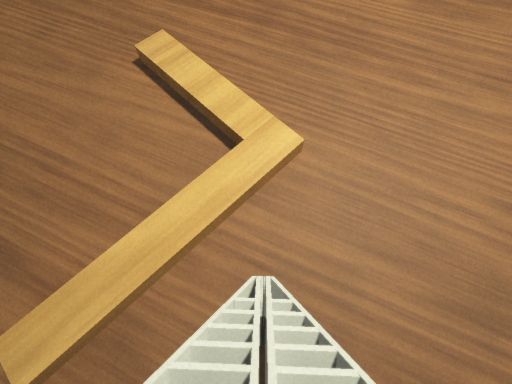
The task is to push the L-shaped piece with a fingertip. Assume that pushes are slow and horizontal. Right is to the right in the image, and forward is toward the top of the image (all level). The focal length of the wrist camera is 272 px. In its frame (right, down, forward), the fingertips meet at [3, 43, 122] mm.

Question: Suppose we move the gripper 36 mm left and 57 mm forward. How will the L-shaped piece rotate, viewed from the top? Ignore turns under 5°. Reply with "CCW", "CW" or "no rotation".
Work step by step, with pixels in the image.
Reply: The push goes from [262, 288] to [195, 176].
In the image, it goes mostly up.
The center of mass is at [186, 163].
The push's line passes through the center of mass.
Pushing up, through the center of mass, slides it with almost no turn.
Answer: no rotation

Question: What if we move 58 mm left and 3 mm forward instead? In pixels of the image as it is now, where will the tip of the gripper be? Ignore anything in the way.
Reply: [136, 280]

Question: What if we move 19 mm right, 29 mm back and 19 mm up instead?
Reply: [320, 371]

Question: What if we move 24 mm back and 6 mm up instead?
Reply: [263, 352]
